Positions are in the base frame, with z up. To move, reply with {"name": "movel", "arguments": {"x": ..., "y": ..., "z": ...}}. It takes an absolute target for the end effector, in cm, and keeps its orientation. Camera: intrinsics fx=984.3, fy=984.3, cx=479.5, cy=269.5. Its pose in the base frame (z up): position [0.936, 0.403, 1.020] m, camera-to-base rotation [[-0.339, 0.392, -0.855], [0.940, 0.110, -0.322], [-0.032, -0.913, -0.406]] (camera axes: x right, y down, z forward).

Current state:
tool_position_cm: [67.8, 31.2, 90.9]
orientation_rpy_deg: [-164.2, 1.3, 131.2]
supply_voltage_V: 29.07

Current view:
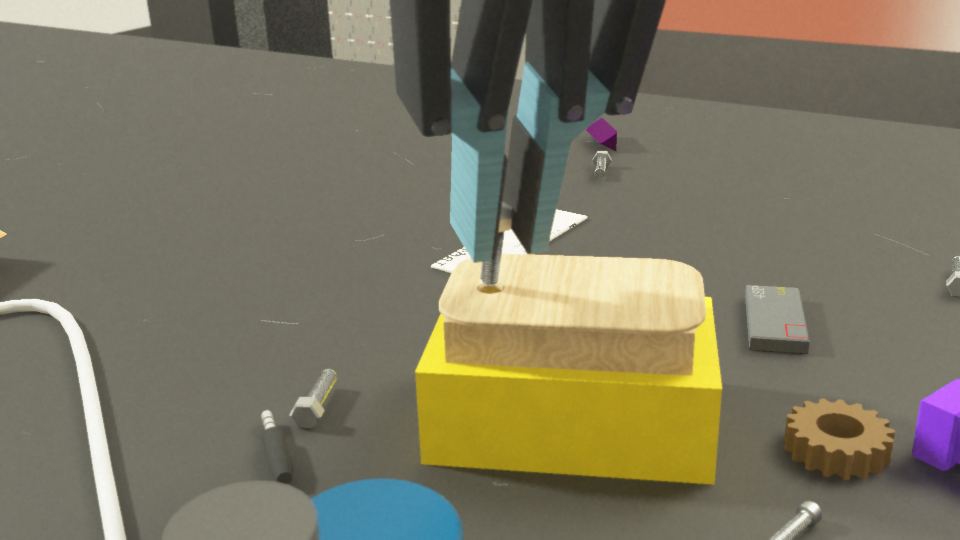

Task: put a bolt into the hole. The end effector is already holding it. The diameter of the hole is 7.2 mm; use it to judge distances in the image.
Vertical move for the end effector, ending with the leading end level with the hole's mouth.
{"name": "movel", "arguments": {"x": 67.8, "y": 31.2, "z": 90.7}}

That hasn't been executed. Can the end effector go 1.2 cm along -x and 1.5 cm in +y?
{"name": "movel", "arguments": {"x": 66.6, "y": 32.7, "z": 90.9}}
